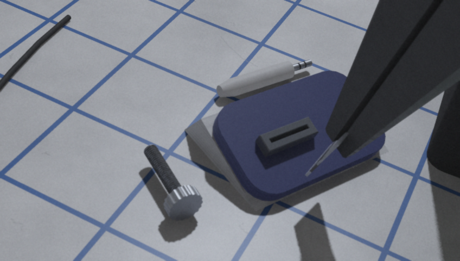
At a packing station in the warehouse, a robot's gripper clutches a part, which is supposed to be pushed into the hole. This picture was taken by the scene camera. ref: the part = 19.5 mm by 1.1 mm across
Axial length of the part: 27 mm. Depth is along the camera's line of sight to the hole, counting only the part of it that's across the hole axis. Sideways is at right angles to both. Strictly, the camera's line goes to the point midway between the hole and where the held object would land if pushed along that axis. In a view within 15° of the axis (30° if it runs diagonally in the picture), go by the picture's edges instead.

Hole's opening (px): (289, 133)
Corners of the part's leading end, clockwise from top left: (329, 145), (331, 147), (307, 176), (304, 174)
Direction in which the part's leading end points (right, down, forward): [-0.35, 0.46, 0.82]
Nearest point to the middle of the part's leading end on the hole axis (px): (294, 126)
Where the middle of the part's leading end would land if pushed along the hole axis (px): (313, 167)
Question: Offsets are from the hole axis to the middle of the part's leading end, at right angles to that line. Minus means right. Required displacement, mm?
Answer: 16.1 mm
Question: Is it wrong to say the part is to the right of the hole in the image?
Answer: No
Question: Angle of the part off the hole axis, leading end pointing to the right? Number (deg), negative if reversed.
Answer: -2
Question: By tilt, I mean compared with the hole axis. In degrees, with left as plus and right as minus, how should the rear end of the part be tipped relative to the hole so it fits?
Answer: +2°
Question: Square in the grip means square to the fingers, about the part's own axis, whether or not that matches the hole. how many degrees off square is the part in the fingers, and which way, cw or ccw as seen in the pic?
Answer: 22° ccw
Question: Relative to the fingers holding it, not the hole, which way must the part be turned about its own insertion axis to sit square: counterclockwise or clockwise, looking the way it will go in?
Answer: Clockwise
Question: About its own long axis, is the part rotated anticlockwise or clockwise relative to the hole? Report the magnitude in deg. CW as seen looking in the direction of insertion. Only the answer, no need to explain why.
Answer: Anticlockwise, 22°
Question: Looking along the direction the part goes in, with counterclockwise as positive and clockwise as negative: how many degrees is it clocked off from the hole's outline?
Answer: 22°
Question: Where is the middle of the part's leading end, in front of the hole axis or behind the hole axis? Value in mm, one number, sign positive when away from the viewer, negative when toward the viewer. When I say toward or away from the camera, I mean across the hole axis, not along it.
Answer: -5.7
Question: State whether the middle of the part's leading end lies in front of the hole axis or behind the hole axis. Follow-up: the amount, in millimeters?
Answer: In front, 5.7 mm
